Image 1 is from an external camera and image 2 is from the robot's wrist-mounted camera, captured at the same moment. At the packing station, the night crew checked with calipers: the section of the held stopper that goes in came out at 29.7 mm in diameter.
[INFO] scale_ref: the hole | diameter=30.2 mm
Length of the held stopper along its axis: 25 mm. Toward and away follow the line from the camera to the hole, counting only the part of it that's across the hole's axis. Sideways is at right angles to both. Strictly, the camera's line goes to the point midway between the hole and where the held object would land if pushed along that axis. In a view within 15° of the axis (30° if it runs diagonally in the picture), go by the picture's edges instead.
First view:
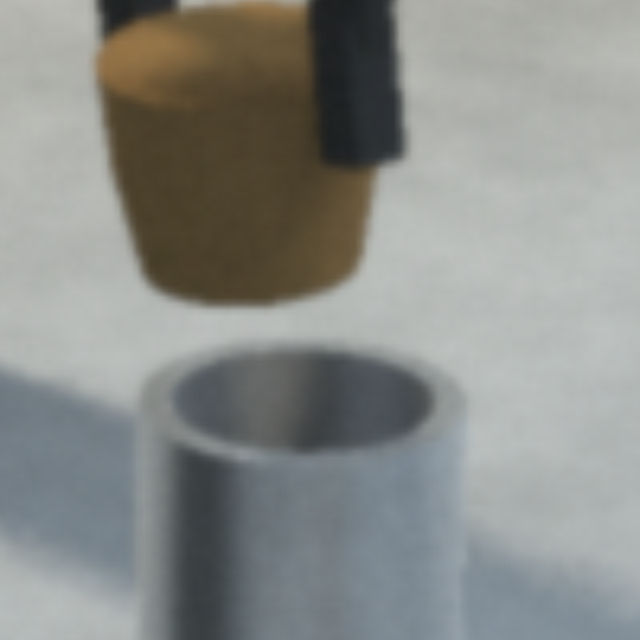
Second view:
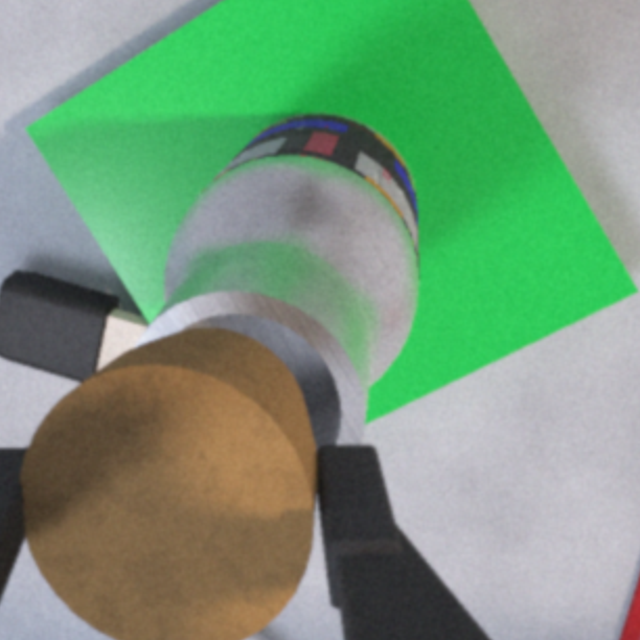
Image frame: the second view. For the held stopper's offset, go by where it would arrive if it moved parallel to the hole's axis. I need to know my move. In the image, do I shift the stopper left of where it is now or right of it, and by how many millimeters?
Right of it, 3.0 mm
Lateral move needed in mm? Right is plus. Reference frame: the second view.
3.0 mm
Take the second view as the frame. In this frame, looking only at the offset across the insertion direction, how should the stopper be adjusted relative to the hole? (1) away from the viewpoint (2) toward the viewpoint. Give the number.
1
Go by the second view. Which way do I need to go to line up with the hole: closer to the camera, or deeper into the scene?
Deeper into the scene.
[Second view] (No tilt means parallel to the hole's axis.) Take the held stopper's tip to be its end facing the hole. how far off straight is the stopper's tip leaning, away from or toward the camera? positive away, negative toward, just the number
+4.6°
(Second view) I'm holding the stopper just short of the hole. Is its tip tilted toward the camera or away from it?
Away from the camera.
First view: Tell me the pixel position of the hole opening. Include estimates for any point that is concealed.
[302, 399]
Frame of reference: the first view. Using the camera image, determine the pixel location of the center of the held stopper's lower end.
[251, 260]
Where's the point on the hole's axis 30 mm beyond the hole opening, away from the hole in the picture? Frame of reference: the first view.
[306, 150]
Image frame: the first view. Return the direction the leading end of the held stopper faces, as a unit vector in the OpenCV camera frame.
[0.05, 0.90, 0.43]
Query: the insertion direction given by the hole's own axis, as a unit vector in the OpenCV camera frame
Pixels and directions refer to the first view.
[-0.02, 0.92, 0.38]
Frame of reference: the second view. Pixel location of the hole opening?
[241, 408]
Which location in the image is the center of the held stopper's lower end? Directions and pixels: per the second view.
[212, 419]
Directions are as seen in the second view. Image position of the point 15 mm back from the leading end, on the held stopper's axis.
[184, 471]
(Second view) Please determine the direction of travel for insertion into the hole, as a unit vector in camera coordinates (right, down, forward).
[0.17, -0.20, 0.96]
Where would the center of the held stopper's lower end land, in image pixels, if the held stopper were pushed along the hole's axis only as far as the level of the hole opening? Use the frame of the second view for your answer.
[238, 360]
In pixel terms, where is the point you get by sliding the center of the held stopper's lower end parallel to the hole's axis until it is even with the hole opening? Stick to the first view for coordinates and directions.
[250, 416]
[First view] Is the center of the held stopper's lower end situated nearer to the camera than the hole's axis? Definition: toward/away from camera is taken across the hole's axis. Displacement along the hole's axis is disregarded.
Yes
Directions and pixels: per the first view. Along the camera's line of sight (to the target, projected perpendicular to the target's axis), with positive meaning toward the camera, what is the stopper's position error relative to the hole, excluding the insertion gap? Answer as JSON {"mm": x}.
{"mm": 5.0}
